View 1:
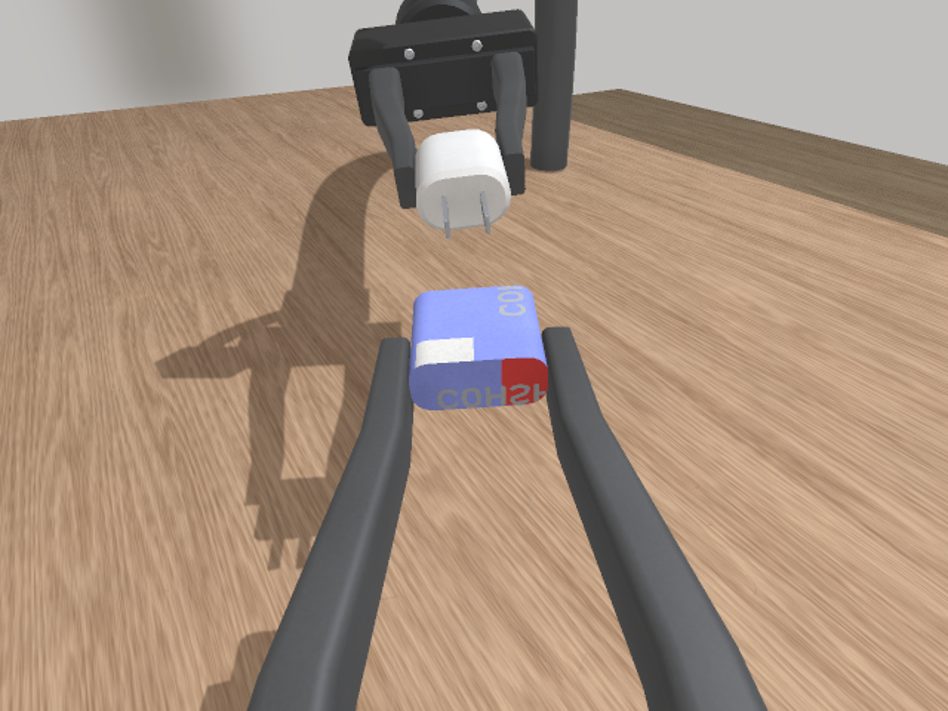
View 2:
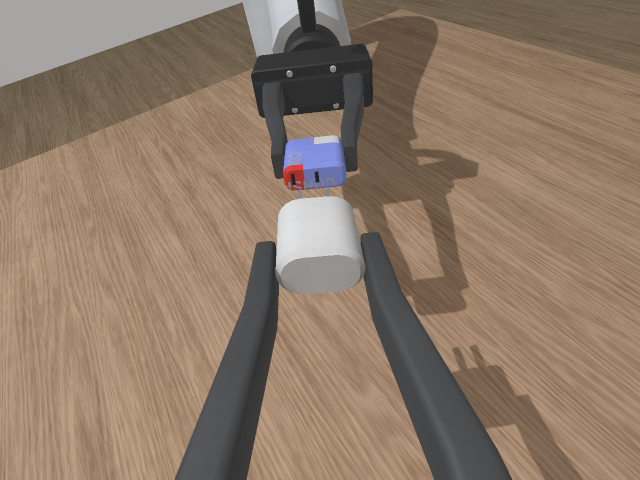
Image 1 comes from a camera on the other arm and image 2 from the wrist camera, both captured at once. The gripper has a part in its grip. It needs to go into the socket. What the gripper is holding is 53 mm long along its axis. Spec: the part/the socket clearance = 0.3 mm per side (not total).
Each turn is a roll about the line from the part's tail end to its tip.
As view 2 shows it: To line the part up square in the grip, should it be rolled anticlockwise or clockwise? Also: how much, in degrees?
0 degrees
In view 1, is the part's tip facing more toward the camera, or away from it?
toward
